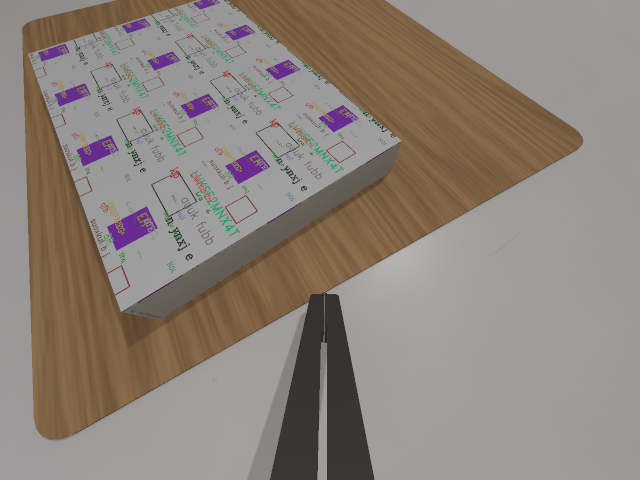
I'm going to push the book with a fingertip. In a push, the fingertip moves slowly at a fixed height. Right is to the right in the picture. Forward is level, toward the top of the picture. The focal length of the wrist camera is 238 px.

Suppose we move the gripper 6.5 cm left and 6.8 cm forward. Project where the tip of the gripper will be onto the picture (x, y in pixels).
(202, 170)

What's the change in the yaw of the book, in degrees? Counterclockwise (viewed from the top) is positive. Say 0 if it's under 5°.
-9

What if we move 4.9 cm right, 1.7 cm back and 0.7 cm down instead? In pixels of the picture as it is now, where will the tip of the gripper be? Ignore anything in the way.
(445, 345)

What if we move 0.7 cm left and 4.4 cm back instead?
(303, 430)

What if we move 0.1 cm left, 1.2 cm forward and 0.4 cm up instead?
(321, 267)

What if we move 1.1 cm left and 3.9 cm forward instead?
(300, 216)

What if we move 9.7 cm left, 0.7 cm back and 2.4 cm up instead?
(15, 307)
